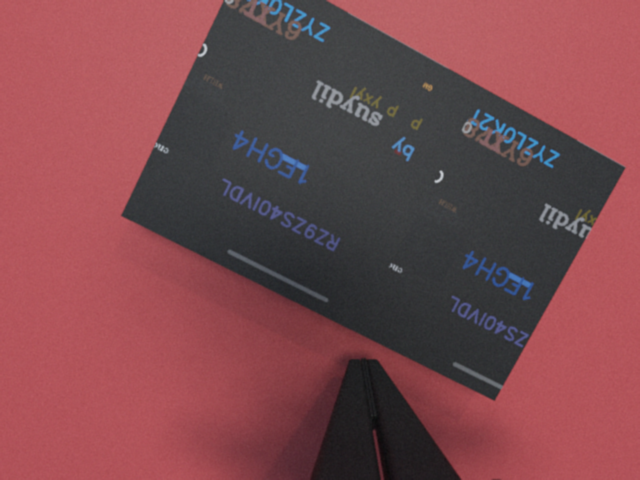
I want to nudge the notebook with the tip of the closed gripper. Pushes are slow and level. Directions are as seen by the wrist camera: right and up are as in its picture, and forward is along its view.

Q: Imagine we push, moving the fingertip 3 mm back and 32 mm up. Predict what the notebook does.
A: It slides along with almost no turn.

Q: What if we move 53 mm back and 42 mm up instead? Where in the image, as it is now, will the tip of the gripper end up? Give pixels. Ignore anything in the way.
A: (395, 239)
